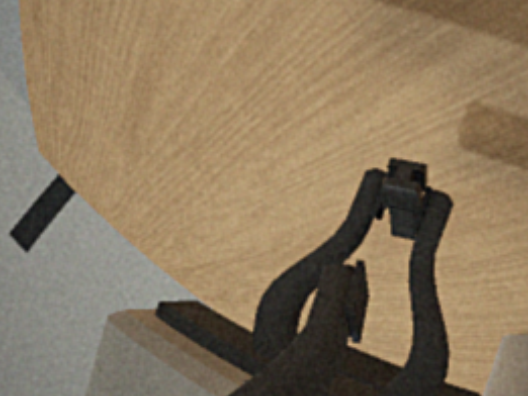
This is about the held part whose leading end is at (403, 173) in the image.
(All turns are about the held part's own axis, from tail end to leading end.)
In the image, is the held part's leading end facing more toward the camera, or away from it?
Toward
